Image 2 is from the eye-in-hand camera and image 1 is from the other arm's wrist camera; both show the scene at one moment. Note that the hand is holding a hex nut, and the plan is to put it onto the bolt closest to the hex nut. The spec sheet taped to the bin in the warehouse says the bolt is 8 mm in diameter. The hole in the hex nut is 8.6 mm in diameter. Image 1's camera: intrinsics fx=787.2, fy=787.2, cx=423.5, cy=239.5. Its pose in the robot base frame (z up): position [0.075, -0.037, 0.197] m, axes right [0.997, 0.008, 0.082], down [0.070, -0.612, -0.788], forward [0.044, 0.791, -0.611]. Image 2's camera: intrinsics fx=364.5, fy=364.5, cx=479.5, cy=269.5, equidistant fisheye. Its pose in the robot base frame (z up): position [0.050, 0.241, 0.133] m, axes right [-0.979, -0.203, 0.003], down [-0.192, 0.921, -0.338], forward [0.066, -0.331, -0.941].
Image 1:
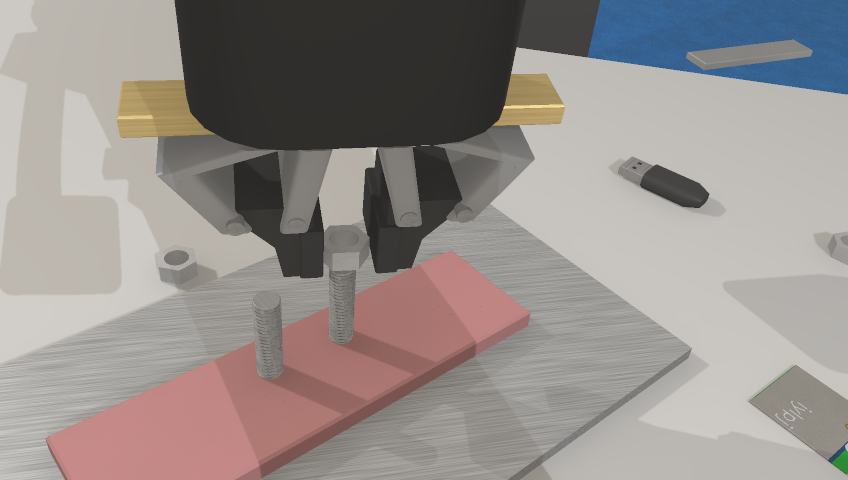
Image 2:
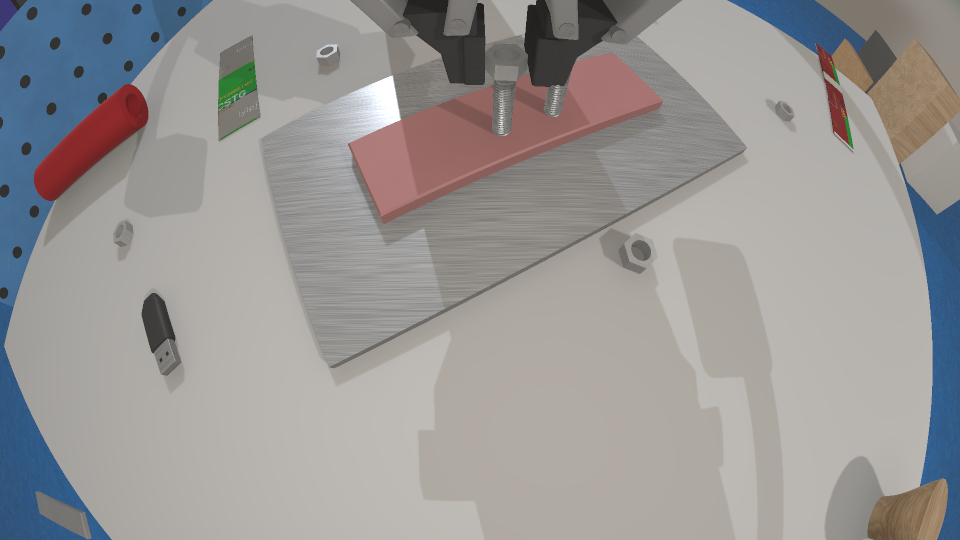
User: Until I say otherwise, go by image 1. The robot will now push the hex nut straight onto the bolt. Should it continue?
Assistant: Yes. It's lined up and straight, so guide it straight on.
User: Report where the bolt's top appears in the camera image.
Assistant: (342, 266)
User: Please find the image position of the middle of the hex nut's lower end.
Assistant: (343, 257)
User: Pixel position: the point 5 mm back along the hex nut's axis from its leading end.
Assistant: (343, 243)
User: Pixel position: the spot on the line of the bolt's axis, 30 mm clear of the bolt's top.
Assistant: (344, 180)
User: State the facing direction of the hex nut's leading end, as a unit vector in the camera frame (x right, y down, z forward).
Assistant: [-0.08, 0.79, 0.61]
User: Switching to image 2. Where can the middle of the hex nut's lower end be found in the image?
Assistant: (505, 69)
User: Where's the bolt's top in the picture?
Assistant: (505, 77)
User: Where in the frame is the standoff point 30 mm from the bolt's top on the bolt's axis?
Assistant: (510, 4)
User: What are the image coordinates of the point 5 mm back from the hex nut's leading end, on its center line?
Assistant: (506, 58)
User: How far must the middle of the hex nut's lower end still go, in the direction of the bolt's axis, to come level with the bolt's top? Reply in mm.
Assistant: 3.4 mm
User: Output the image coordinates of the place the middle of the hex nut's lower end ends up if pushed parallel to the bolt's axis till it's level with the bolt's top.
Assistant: (504, 77)
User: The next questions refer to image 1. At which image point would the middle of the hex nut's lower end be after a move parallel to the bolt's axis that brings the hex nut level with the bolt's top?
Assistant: (343, 266)
